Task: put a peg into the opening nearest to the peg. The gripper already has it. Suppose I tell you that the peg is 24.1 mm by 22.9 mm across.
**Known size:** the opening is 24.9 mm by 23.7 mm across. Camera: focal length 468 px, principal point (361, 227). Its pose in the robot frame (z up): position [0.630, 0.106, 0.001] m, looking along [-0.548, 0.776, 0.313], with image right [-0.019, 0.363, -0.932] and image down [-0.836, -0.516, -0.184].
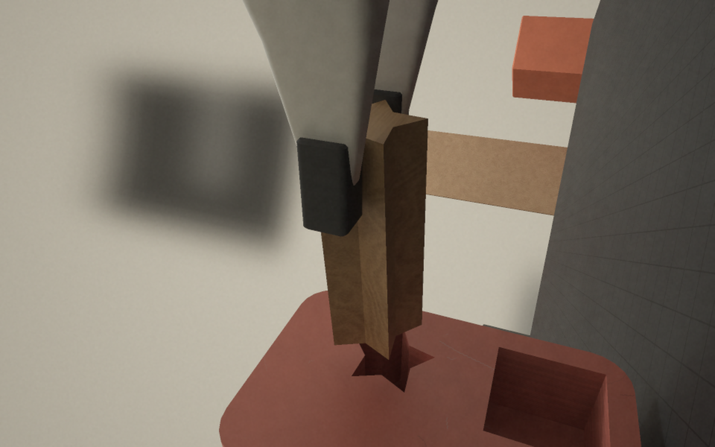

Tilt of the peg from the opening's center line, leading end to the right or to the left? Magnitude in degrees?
2° right
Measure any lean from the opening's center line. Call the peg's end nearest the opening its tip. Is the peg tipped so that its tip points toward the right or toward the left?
Its tip points toward the right.
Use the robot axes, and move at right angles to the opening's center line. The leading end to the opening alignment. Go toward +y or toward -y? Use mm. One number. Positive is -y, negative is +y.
-3
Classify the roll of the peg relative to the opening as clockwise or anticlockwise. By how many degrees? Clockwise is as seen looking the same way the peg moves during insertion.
0°
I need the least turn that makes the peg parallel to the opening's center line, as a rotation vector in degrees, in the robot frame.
[0, 1, 1]
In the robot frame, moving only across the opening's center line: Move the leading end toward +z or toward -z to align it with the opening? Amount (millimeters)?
3 mm -z
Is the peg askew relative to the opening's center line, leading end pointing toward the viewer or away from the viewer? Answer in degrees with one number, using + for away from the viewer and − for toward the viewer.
1
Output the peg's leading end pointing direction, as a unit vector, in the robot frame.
[-1.00, 0.02, -0.03]
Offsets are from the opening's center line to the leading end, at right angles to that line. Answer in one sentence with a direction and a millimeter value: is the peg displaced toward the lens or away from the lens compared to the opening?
It is displaced 2 mm toward the lens.
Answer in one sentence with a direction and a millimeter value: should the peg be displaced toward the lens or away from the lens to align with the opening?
It should be displaced 2 mm away from the lens.
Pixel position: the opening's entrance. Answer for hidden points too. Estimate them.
(389, 356)
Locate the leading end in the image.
(374, 324)
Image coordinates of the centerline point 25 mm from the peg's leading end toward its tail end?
(371, 250)
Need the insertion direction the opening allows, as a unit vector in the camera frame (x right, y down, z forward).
[0.02, 0.84, 0.55]
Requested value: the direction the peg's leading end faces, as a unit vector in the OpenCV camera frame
[0.05, 0.83, 0.56]
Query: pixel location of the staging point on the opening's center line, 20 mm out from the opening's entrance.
(390, 304)
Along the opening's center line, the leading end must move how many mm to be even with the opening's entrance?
14 mm
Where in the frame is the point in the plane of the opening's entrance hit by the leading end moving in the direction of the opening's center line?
(374, 360)
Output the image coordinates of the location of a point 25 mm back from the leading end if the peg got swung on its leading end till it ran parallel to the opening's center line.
(374, 249)
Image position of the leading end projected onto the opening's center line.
(390, 320)
